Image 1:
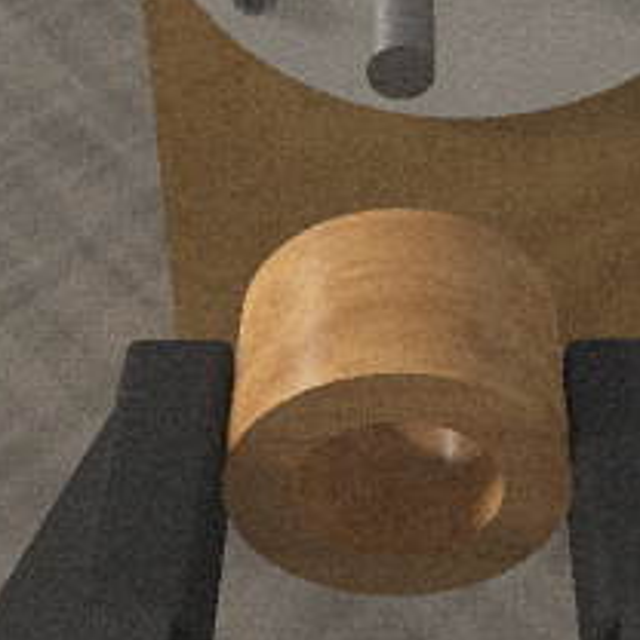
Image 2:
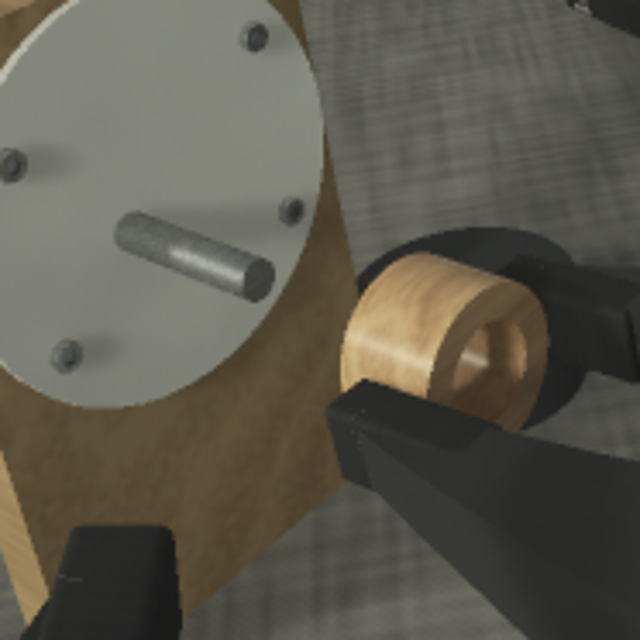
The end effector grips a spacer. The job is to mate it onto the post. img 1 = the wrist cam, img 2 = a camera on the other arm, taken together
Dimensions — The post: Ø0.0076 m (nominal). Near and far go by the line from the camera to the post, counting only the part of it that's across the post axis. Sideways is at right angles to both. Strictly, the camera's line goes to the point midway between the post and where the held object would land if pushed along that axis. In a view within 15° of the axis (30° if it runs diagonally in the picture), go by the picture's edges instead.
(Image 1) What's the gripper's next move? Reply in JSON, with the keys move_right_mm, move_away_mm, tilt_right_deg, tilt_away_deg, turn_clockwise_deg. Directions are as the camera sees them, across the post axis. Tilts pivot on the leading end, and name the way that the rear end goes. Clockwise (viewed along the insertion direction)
{"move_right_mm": 0.0, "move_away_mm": -0.8, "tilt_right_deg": 0, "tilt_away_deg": 0, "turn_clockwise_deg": 0}
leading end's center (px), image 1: [399, 320]
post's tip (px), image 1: [401, 73]
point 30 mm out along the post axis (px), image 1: [399, 280]
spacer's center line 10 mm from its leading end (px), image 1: [398, 411]
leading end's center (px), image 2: [404, 340]
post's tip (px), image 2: [258, 280]
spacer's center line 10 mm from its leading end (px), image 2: [451, 359]
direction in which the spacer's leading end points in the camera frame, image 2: [-0.76, -0.15, 0.63]
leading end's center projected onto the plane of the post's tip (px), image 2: [259, 284]
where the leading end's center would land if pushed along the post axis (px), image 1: [401, 79]
